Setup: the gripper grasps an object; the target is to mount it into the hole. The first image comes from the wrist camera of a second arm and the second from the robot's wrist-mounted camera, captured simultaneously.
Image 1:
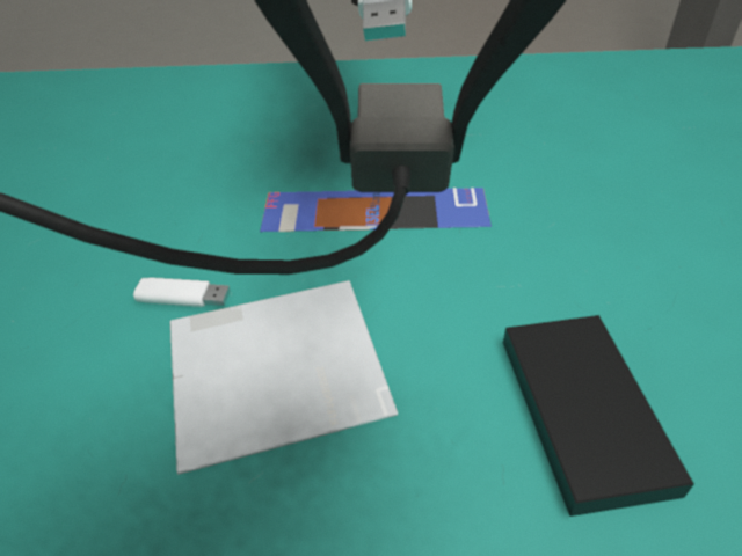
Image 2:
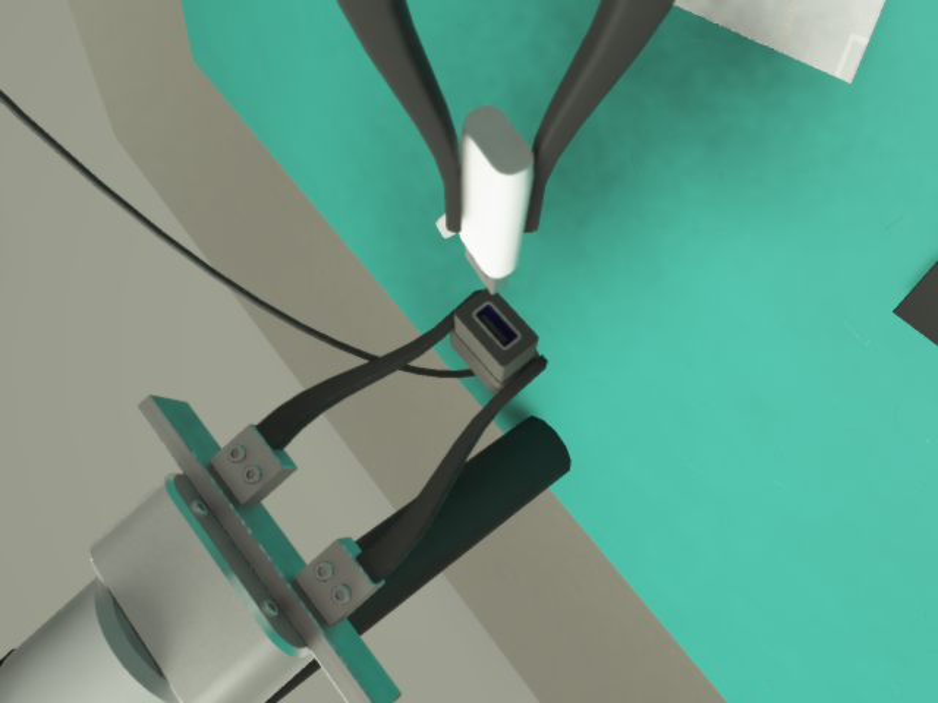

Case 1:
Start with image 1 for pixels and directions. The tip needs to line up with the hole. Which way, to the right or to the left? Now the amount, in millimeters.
Right, 4 mm

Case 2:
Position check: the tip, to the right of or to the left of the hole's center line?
Left

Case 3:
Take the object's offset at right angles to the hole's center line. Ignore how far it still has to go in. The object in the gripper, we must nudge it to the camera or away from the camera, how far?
Away from the camera, 2 mm.

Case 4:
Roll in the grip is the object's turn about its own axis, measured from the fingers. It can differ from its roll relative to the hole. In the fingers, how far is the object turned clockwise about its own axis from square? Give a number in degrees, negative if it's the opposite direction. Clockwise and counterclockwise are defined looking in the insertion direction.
-32

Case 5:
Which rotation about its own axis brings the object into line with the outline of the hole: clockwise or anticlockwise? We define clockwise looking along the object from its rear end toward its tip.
Anticlockwise
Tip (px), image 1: (384, 32)
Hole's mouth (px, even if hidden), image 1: (399, 105)
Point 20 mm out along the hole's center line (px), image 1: (398, 57)
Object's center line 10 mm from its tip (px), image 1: (384, 11)
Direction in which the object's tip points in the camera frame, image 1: [-0.01, 0.83, -0.55]
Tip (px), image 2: (486, 271)
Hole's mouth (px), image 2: (496, 325)
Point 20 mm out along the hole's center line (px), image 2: (500, 294)
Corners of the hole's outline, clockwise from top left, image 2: (474, 314), (488, 303), (519, 336), (504, 348)
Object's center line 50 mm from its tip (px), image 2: (497, 143)
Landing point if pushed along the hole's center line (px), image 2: (483, 319)
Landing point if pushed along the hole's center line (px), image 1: (384, 100)
